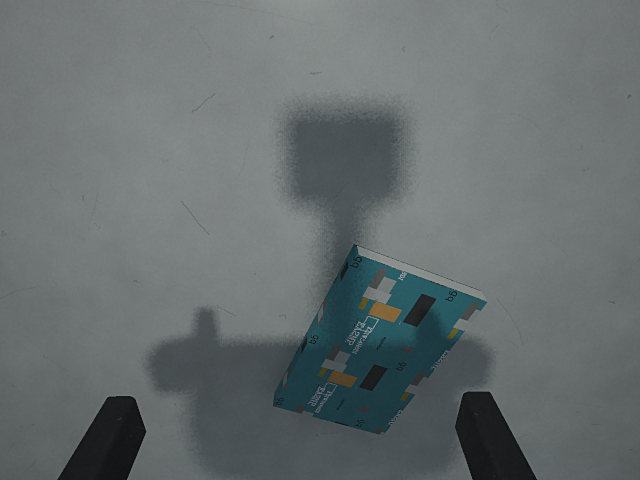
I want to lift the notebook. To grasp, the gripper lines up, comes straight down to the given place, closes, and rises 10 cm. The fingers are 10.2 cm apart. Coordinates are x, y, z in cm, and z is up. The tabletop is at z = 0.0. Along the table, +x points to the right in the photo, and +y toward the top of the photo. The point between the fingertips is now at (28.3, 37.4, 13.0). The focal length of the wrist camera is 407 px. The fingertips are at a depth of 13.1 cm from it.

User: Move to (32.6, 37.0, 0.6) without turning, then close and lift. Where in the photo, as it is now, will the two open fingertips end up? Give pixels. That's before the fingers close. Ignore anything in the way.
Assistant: (294, 238) and (466, 236)

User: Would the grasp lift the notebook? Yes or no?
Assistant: No
